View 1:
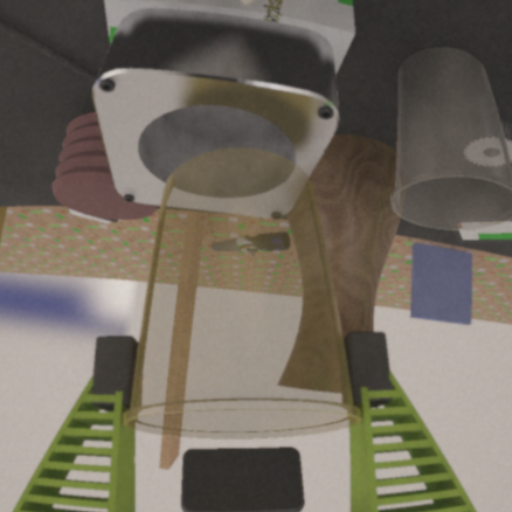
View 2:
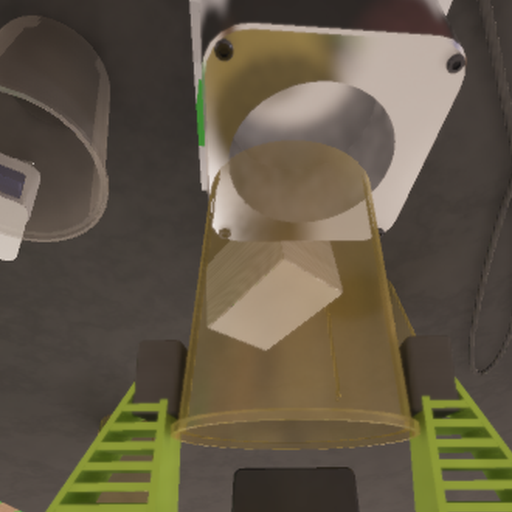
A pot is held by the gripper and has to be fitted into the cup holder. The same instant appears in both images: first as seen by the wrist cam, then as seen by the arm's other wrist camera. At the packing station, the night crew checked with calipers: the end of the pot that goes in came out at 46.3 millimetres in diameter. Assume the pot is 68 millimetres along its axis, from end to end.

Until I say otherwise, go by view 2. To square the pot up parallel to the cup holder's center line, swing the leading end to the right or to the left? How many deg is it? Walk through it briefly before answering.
Leading end at (290,201)
50 mm back along its center line: (293,365)
If it were straight, that would be at (313,354)
The difference has a component of 23.8 px to the left
At about 4.05 px/mm, that's 23.8 / 4.05 = 5.9 mm
Its back end leans asin(5.9 / 50) = 7° that way, so its leading end points to the right
So: 7 degrees left
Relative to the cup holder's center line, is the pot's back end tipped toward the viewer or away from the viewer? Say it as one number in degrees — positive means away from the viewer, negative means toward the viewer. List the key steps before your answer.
If it were straight, the pot would be seen about 45° from end-on
It's seen about 53° from end-on
Its back end leans 53 - 45 = 8° away from the viewer, so its leading end points toward the viewer
So: 8
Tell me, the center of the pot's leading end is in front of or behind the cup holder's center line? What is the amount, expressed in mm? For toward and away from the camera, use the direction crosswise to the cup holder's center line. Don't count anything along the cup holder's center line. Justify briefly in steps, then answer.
View 2: leading end at (290,201), cup holder at (311,164)
View 1: leading end at (238,200), cup holder at (216,158)
Let g be the gap along the axis, d the offset away from view 2's camera, and s the offset to the right in view 2
s ≈ -8.2 mm
In view 2 it looks 8.4 mm out along the axis: 0.66 g + 0.75 d + 0.03 s = 8.4
In view 1 it looks 12.1 mm out along the axis: 0.81 g - 0.56 d + 0.16 s = 12.1
Solving: g = 15.2 mm, d = -1.9 mm
So: 1.9 mm in front
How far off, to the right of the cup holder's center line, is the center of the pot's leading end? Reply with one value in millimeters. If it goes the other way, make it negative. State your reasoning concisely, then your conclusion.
Leading end at (290,201), cup holder at (311,164)
Gap along the axis ≈ 15.2 mm
Pushed straight in, it lands at (284,165)
Its miss has a component of 26.6 px to the left
Scale that way ≈ 3.26 px/mm
Offset = 26.6 / 3.26 = 8.2 mm
So: -8.2
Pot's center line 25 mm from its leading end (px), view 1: (239,271)
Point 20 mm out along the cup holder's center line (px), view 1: (209,211)
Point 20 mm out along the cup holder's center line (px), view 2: (320,212)
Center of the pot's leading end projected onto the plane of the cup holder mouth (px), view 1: (242,160)
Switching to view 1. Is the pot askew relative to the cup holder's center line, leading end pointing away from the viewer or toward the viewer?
Away
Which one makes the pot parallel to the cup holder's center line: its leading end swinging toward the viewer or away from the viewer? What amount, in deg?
8 degrees toward
